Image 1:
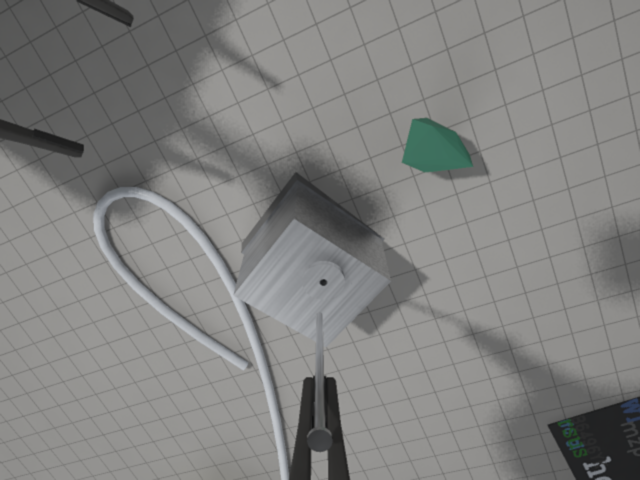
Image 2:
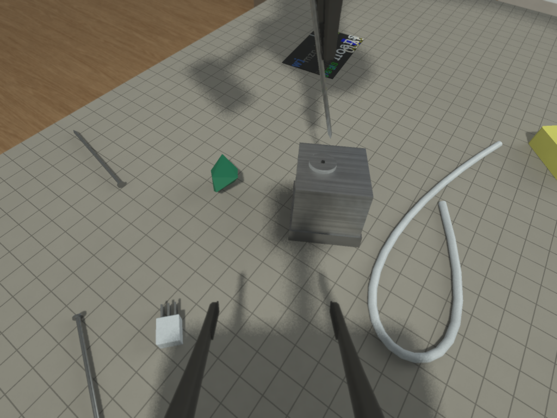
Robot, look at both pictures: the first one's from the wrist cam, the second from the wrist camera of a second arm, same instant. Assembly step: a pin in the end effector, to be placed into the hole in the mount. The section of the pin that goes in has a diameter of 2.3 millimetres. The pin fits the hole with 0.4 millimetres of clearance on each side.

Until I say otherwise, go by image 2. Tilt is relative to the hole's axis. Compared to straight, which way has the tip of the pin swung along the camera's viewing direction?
Away from the camera
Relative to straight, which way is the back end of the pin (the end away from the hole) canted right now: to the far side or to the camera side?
Camera side
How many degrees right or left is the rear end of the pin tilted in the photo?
13° left.
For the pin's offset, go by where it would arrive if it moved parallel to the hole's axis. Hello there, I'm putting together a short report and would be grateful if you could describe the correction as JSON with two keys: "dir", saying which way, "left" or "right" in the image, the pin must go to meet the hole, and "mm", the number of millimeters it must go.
{"dir": "left", "mm": 1.9}
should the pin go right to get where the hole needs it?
no
